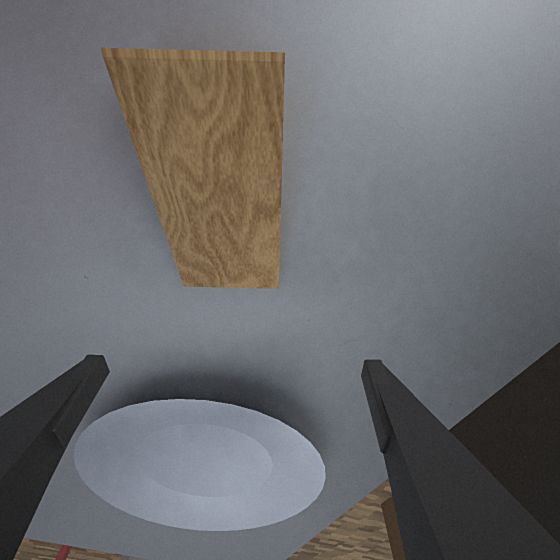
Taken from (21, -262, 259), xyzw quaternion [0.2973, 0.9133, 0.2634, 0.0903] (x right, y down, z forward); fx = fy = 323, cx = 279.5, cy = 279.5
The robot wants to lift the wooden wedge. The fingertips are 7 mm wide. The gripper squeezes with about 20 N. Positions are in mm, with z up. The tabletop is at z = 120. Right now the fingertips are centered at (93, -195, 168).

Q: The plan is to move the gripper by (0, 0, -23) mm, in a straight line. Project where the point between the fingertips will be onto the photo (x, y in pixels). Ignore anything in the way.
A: (241, 328)

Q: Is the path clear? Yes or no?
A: Yes
